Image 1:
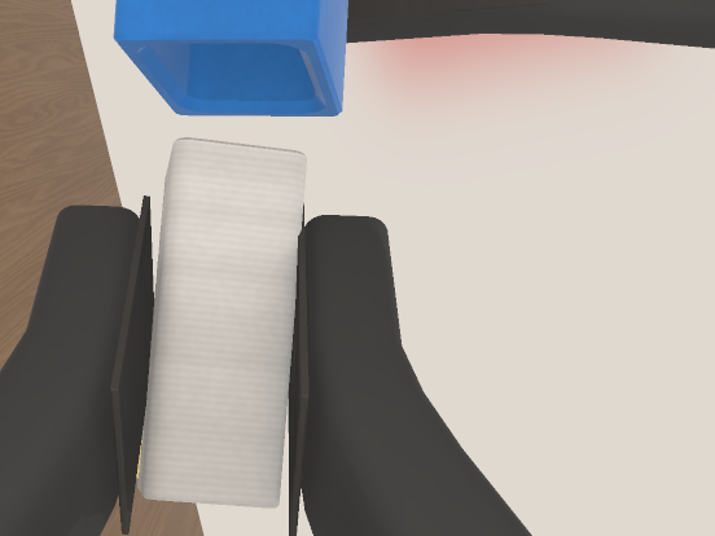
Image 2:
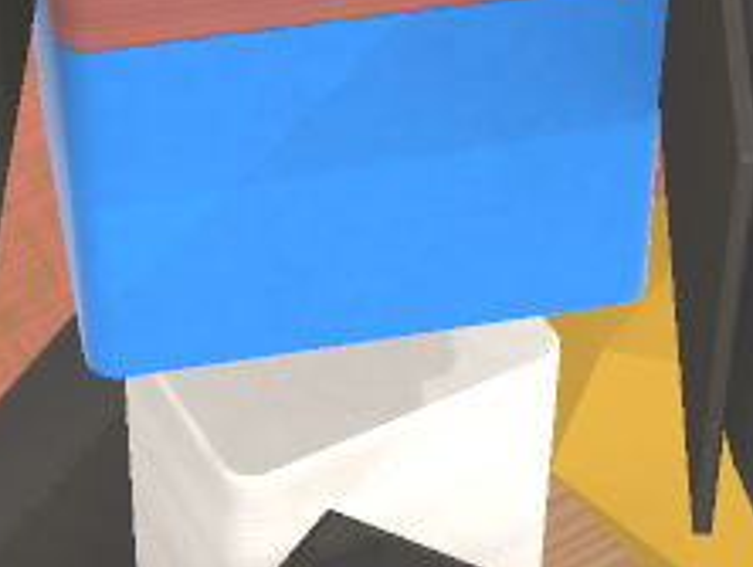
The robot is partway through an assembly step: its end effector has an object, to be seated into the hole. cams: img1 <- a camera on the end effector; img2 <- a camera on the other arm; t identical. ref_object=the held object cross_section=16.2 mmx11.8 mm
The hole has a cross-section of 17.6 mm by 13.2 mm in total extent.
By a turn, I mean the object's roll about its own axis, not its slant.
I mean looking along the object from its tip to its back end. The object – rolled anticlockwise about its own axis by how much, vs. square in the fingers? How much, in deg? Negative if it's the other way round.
+7
